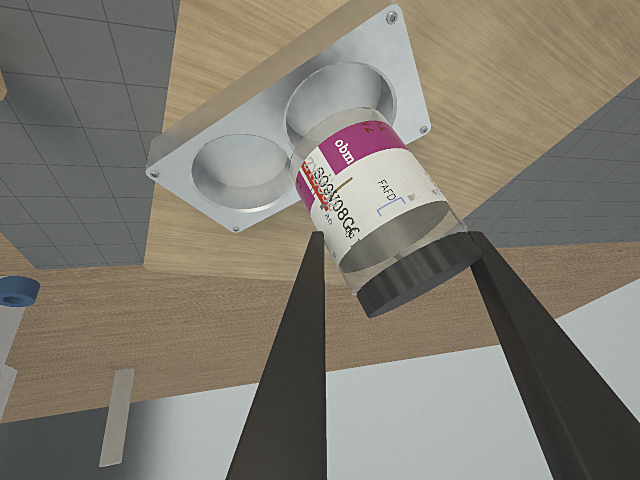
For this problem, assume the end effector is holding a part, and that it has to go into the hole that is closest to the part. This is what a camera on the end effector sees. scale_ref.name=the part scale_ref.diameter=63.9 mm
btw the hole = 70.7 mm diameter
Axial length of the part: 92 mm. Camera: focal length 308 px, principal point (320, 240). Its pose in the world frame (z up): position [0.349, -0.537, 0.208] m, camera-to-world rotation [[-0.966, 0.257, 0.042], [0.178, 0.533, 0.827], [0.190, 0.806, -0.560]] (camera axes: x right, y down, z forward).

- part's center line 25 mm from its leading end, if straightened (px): (347, 181)
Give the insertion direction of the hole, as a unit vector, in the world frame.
[0.00, 0.00, -1.00]
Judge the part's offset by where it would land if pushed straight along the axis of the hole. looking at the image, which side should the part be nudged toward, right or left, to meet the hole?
right
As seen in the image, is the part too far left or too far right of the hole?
Too far left
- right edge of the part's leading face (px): (381, 124)
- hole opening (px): (340, 122)
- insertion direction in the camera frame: [-0.19, -0.81, 0.56]
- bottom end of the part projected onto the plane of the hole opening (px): (327, 123)
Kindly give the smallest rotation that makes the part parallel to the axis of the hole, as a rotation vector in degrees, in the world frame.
[12, 13, 0]
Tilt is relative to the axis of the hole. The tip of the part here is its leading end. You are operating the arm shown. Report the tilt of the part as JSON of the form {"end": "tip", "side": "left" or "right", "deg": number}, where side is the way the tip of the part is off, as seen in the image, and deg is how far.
{"end": "tip", "side": "left", "deg": 11}
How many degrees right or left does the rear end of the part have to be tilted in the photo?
11° left.
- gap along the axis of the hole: 28.2 mm
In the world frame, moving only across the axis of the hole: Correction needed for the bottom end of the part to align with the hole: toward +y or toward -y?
+y
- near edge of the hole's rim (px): (323, 71)
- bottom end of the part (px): (336, 151)
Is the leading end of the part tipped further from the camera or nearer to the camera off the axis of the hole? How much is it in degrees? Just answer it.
14° nearer
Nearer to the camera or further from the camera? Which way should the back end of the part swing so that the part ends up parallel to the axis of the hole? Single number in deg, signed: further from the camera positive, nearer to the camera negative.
-14
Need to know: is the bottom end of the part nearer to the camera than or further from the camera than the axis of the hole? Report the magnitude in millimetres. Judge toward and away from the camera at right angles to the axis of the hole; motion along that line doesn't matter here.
3.3 mm nearer
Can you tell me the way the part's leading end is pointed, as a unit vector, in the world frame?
[0.23, -0.21, -0.95]
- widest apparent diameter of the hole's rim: 113 px
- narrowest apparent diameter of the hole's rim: 93 px
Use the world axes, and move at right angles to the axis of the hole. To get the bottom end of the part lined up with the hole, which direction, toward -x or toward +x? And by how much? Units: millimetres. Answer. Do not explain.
8.7 mm -x
